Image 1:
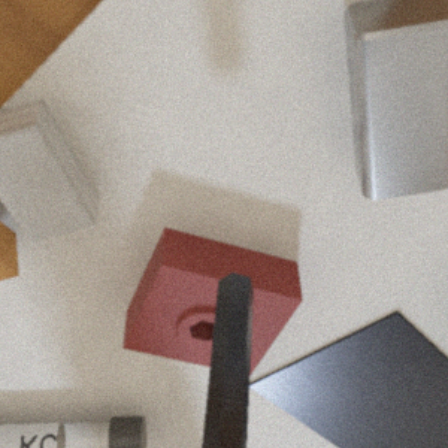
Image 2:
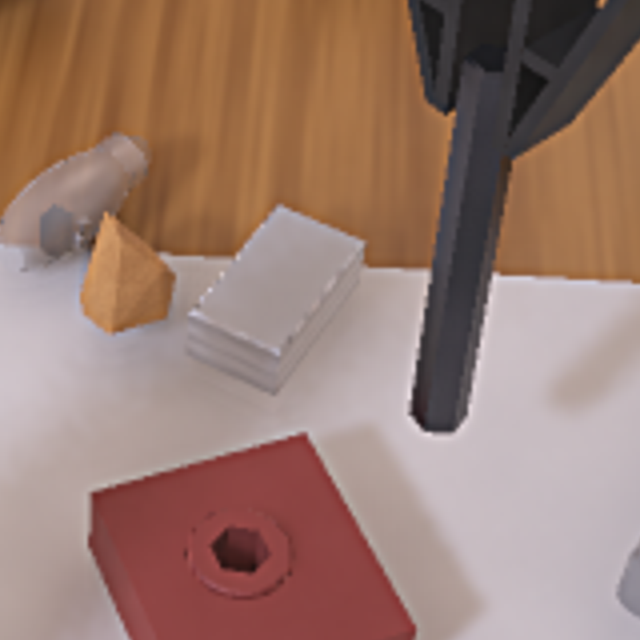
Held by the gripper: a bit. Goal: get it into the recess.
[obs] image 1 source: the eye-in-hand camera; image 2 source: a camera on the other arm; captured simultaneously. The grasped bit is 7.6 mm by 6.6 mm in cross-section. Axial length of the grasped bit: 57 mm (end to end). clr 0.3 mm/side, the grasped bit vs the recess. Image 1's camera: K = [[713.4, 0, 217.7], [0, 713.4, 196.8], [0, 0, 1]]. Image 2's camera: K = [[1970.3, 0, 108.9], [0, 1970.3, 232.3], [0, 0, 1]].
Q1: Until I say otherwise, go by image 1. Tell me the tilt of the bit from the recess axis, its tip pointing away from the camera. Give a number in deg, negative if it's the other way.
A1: +4

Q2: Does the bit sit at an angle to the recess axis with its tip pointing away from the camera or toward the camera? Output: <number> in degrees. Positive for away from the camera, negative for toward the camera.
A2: +4

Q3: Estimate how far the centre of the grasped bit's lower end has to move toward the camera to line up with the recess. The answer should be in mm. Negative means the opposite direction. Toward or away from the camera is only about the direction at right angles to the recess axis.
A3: -28.8

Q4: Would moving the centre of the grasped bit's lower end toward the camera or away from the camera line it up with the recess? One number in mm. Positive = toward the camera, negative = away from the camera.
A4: -28.8

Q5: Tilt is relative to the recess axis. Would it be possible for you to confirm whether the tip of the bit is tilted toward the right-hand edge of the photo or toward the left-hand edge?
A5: It is tilted toward the right-hand edge.

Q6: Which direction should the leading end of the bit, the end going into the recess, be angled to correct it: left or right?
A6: left

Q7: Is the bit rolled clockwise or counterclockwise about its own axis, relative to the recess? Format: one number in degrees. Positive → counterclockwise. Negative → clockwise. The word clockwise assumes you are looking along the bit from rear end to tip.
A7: +4

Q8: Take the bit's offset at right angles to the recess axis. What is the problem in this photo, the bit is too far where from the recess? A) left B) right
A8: B

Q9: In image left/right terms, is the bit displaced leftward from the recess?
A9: No
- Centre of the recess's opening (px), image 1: (205, 331)
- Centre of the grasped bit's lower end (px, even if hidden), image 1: (236, 284)
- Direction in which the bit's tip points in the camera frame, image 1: [0.07, -0.61, 0.79]
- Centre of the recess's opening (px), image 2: (240, 549)
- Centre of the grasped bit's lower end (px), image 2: (437, 418)
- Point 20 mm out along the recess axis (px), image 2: (251, 453)
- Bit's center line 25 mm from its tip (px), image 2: (461, 274)
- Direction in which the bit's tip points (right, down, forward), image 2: [-0.02, 0.78, 0.62]
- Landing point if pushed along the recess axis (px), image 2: (426, 469)
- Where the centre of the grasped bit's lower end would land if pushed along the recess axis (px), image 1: (234, 246)

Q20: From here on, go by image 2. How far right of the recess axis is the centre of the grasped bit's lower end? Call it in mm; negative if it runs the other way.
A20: +22.6

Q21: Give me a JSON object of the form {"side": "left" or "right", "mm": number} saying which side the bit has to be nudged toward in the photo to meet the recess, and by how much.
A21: {"side": "left", "mm": 22.6}
